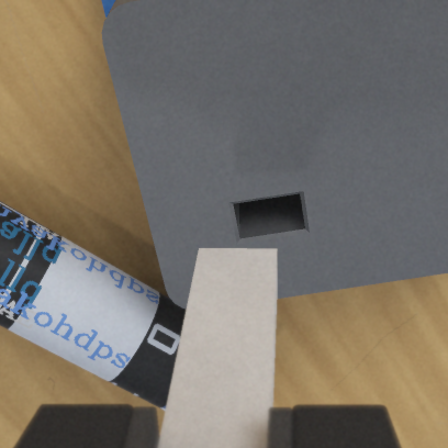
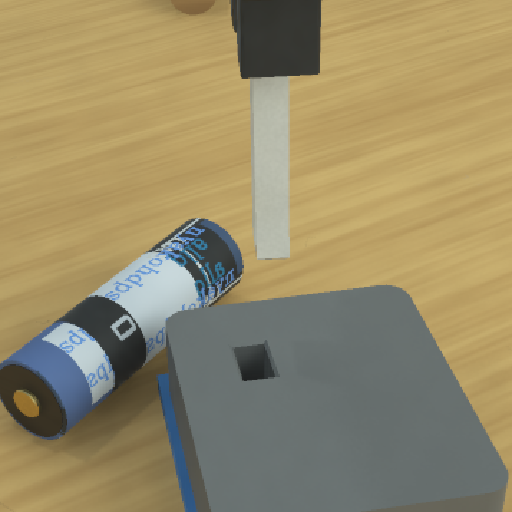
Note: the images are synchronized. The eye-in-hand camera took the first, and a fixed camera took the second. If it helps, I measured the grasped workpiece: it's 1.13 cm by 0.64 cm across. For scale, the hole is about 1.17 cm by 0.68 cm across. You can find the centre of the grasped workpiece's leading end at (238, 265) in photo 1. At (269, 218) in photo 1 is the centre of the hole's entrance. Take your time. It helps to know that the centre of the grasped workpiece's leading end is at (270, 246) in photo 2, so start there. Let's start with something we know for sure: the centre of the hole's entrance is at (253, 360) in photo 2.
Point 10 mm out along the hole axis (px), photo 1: (272, 244)
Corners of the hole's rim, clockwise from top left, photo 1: (233, 205), (300, 195), (305, 230), (239, 240)
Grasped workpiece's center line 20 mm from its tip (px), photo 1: (230, 341)
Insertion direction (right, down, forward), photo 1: [-0.06, -0.54, 0.84]
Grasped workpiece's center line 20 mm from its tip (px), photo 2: (269, 154)
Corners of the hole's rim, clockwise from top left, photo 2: (232, 345), (263, 341), (275, 375), (243, 379)
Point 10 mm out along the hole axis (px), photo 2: (253, 321)
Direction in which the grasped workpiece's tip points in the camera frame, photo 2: [0.06, 0.84, 0.54]
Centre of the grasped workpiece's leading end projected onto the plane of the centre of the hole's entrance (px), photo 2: (270, 343)
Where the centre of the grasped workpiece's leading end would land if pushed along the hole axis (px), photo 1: (237, 198)

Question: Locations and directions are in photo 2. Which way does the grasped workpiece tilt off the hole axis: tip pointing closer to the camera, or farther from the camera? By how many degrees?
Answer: 3.6° closer

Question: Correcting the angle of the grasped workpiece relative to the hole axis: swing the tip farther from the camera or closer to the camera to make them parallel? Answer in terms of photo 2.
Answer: Farther

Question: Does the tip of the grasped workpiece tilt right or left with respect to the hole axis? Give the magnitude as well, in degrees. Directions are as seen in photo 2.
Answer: 0.8° right

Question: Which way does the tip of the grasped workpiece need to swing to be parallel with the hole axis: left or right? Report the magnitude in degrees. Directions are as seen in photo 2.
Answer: 0.8° left

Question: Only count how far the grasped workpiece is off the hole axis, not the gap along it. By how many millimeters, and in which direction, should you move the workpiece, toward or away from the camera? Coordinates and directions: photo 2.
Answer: 5.7 mm toward the camera

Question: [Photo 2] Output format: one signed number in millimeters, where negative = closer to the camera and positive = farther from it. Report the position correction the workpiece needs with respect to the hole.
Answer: -5.7

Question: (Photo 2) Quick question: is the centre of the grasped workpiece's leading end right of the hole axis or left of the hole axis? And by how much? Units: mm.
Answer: 3.5 mm right

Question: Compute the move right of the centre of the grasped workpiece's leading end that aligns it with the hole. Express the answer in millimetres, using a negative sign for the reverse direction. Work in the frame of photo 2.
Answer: -3.5

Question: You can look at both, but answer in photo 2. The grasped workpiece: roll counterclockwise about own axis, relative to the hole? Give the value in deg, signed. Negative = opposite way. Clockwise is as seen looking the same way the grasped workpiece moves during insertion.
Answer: -8.0

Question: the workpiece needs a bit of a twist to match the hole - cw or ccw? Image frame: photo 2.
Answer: ccw

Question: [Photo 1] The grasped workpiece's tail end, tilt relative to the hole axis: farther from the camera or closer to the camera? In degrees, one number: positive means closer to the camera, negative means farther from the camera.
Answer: -0.5
